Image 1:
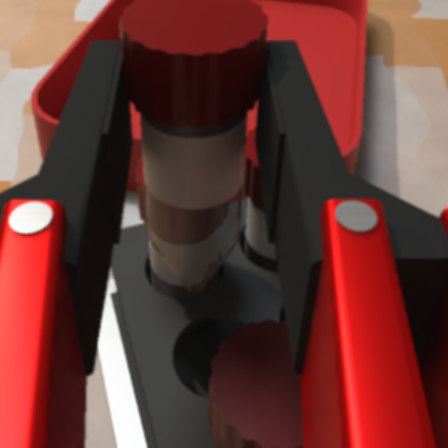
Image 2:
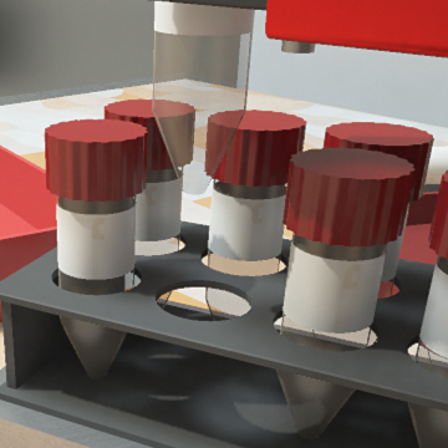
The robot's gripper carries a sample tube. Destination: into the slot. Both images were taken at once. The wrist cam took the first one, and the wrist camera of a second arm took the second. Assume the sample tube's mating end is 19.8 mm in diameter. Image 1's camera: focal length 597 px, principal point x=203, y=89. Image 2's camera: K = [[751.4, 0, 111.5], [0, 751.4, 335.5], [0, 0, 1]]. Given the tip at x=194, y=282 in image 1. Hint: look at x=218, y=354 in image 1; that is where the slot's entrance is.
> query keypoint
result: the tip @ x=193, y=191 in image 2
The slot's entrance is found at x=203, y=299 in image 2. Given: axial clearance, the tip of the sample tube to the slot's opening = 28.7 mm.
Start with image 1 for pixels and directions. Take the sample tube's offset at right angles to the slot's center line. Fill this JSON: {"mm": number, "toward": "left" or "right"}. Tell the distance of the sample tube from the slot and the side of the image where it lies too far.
{"mm": 6.1, "toward": "left"}
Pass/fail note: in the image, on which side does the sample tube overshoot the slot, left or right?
Left
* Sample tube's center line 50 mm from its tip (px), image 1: x=194, y=106
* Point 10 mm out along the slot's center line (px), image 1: x=219, y=331
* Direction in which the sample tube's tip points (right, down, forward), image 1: [-0.01, 0.83, 0.56]
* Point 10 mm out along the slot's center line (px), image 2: x=206, y=261
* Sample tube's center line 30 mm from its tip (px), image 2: x=202, y=48
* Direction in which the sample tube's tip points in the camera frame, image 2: [-0.01, 0.88, 0.47]
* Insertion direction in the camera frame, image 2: [-0.01, 0.88, 0.47]
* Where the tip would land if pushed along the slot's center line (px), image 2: x=187, y=307
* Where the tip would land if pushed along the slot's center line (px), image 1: x=194, y=354
